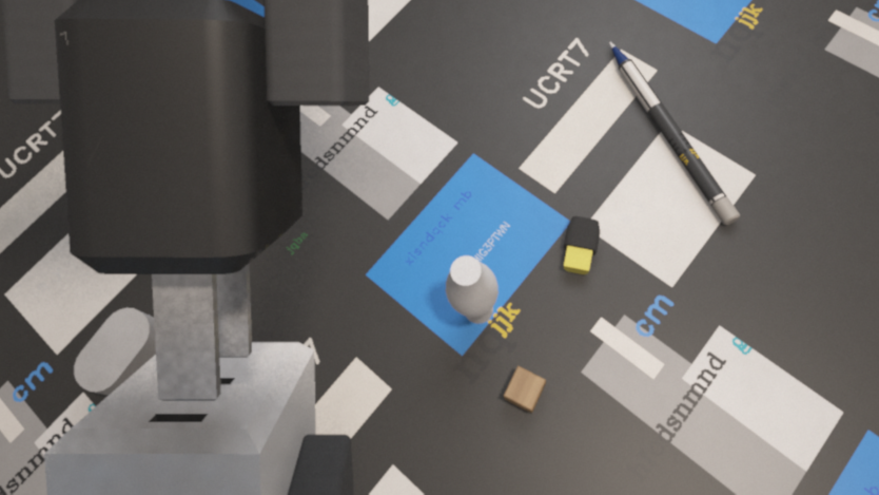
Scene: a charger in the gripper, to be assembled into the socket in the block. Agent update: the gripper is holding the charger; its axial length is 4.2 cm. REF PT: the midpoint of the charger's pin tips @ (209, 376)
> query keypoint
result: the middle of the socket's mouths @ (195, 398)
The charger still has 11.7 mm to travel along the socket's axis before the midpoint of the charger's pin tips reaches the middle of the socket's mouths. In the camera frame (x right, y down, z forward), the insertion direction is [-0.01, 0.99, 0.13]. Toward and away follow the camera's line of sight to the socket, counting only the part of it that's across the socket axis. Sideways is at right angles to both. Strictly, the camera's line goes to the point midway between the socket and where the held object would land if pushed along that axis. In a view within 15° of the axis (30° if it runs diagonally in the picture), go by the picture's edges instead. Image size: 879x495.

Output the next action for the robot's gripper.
Move the charger 2 mm left and 22 mm farther from the camera. Then guide it straight in.
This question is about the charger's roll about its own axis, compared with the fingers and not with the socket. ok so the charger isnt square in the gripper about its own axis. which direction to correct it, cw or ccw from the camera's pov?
cw
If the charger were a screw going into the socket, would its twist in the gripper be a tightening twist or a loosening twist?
It would be a loosening twist of 6 degrees.
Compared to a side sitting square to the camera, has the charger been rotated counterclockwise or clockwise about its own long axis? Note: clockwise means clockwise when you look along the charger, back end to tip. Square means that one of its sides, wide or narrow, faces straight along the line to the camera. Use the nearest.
clockwise
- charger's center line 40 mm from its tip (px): (195, 32)
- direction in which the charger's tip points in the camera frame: [-0.01, 0.99, 0.13]
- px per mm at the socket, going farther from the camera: 2.7
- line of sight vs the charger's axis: 69°
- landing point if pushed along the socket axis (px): (213, 469)
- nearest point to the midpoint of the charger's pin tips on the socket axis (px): (191, 322)
